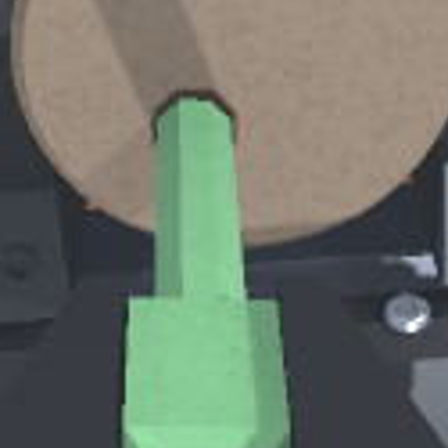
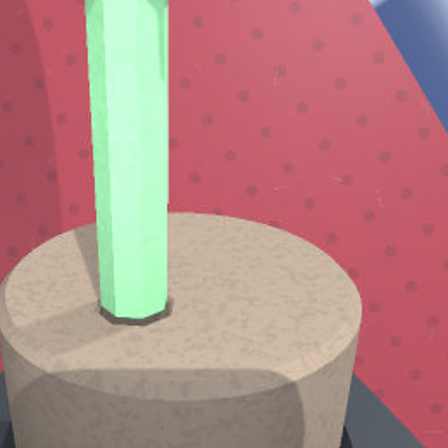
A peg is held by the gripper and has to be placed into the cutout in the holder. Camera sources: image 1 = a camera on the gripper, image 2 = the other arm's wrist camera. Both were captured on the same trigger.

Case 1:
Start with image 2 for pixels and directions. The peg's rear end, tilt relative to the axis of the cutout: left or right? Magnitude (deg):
0 degrees
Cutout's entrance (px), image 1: (193, 128)
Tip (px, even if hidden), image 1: (193, 130)
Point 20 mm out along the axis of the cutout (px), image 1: (197, 252)
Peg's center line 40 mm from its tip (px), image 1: (203, 433)
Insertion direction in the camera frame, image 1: [-0.01, -0.44, 0.90]
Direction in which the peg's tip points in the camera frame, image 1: [-0.02, -0.44, 0.90]
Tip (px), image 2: (134, 304)
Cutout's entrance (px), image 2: (135, 305)
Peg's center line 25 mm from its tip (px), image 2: (128, 54)
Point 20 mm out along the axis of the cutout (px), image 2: (129, 114)
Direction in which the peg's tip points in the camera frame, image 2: [-0.01, 0.88, 0.47]
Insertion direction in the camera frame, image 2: [-0.01, 0.88, 0.47]
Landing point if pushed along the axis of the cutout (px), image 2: (134, 305)
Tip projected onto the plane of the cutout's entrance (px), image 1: (193, 129)
